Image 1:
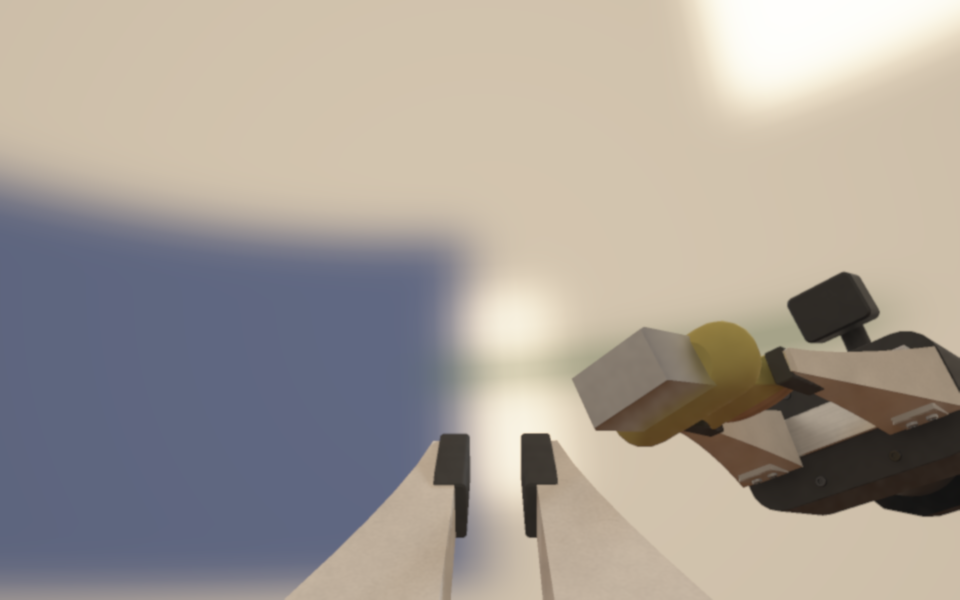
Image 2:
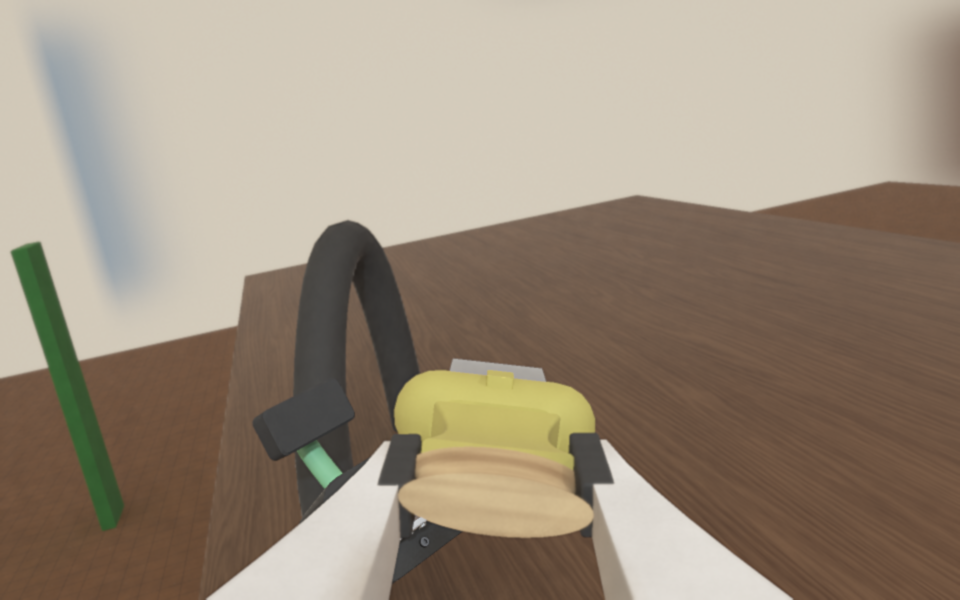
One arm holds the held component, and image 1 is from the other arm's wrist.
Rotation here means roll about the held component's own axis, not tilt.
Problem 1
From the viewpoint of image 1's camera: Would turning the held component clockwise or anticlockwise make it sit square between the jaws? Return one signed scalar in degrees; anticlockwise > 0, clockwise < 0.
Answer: -7.0
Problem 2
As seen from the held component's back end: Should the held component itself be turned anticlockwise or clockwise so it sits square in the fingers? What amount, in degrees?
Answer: 7.0 deg anticlockwise
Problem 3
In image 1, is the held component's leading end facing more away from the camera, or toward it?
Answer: Toward
